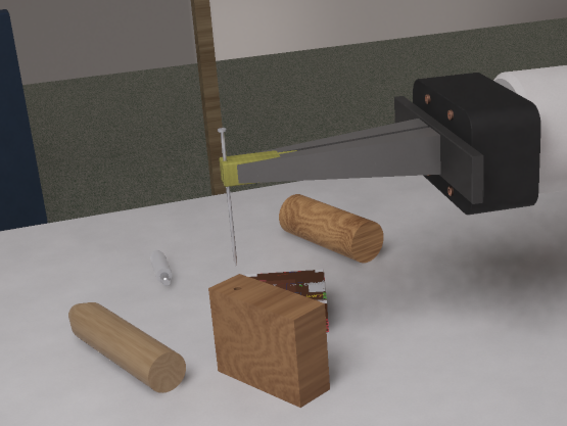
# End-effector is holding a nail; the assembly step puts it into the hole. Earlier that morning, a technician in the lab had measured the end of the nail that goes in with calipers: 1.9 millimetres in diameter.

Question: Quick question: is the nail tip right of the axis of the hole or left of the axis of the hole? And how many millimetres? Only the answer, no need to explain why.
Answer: 0 mm
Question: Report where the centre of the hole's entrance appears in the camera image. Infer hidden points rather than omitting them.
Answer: (237, 288)
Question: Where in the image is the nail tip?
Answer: (235, 265)
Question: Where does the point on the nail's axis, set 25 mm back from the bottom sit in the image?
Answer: (231, 220)
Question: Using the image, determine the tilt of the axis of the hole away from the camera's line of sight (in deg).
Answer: 65 degrees
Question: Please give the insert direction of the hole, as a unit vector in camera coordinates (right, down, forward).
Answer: [0.04, 0.91, 0.42]
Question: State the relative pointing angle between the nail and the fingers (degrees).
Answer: 90 degrees
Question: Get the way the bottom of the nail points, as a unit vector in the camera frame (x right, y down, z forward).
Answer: [0.04, 0.91, 0.41]
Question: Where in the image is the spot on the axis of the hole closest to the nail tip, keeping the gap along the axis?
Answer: (235, 265)
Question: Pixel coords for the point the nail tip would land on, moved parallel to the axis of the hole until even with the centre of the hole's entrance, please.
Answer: (238, 288)
